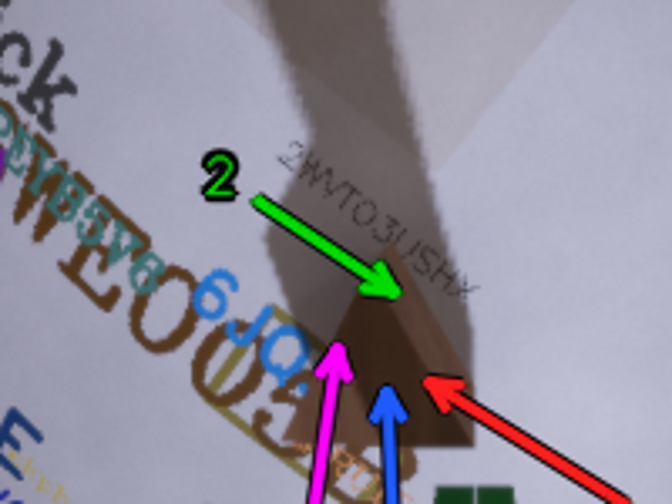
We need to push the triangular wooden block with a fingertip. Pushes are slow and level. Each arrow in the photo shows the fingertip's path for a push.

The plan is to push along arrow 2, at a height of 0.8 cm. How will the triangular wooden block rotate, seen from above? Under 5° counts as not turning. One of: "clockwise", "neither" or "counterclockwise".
clockwise

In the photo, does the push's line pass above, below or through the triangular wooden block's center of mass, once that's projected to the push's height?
Above it

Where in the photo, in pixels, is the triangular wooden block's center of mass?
(384, 361)

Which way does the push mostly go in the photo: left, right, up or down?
right
